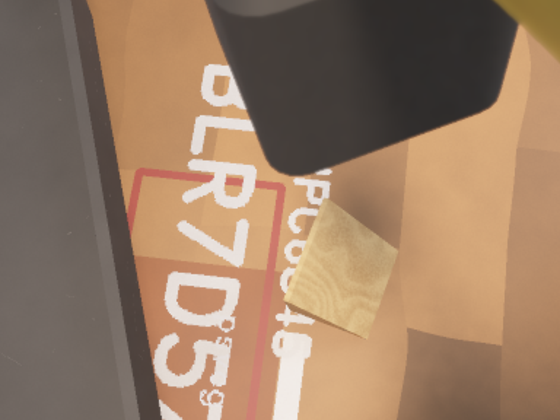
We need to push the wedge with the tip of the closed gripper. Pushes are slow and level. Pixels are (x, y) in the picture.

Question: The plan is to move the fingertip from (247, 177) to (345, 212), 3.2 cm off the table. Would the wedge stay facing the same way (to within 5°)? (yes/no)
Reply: no
